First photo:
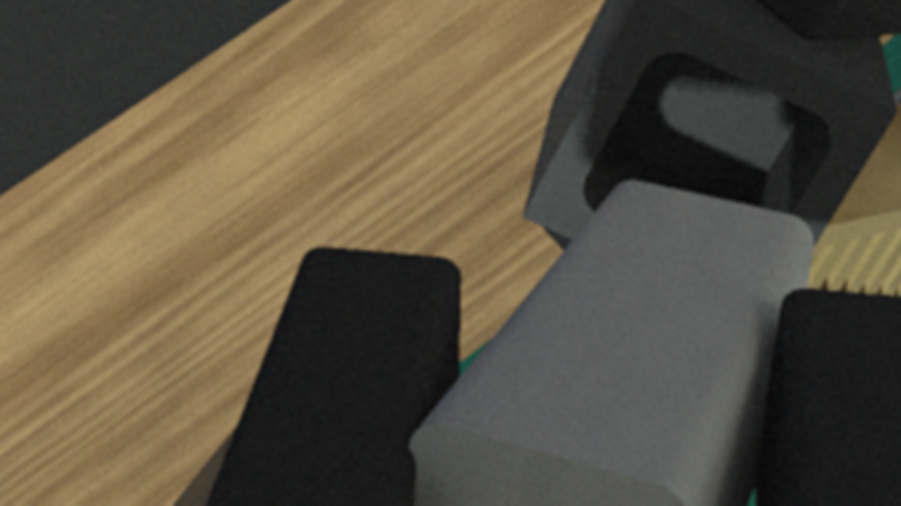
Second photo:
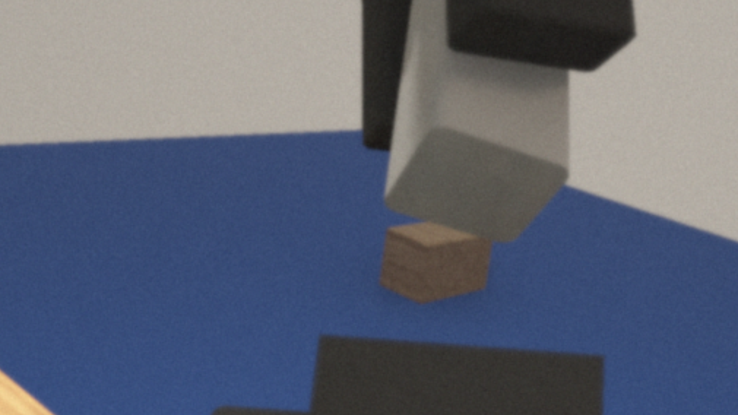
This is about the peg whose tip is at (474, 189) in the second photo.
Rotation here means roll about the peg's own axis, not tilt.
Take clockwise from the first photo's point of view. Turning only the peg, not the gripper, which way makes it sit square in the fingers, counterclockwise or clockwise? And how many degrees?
Counterclockwise, 0.8°
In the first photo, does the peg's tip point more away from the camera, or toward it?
Away
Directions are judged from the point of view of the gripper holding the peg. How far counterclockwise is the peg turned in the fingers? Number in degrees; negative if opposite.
-0.8
